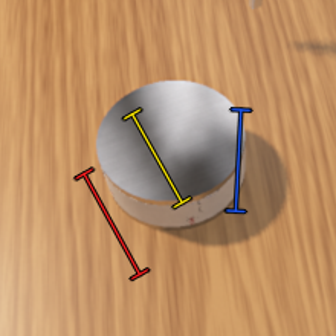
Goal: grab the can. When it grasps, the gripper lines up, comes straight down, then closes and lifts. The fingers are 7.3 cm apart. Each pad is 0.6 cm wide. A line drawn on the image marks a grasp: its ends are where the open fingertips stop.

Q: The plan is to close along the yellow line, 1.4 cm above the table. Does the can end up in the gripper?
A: No.
